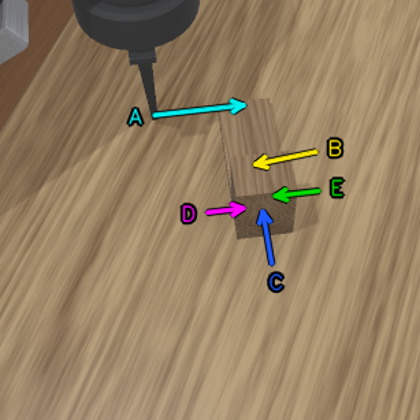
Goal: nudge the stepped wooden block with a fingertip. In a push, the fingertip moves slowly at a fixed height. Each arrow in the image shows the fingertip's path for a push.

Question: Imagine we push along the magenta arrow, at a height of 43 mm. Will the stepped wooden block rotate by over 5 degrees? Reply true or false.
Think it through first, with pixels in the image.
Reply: The push goes from (207, 212) to (243, 208).
In the image, it goes mostly right.
The center of mass is at (258, 179). Projected to the push's height, it's at (259, 163).
The push's line passes below the center of mass.
Pushing right, below the center of mass, turns it counterclockwise.
Answer: true
